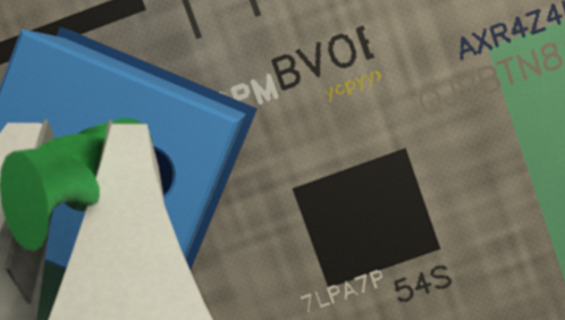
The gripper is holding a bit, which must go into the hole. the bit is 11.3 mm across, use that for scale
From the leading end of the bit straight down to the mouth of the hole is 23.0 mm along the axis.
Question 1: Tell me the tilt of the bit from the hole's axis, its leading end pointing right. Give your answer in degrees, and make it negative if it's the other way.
-3.3
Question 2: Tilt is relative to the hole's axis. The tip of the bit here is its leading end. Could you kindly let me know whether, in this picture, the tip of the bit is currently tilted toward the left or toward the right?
The tip is tilted toward the left.
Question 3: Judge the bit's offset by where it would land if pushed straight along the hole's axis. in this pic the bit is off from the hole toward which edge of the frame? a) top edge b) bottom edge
a
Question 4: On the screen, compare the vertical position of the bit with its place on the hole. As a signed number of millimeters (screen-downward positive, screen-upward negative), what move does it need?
+9.7 mm
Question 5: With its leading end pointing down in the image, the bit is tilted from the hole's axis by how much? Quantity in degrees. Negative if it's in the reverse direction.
0.1
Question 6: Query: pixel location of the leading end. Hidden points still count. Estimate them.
[127, 143]
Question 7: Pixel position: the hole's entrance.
[144, 175]
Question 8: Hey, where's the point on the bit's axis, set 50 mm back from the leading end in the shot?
[87, 165]
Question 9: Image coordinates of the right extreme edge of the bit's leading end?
[147, 143]
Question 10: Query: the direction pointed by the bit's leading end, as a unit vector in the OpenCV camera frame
[-0.04, -0.11, 0.99]
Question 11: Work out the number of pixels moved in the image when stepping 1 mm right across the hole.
4.0
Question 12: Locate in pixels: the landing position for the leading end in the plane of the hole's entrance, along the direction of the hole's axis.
[144, 136]
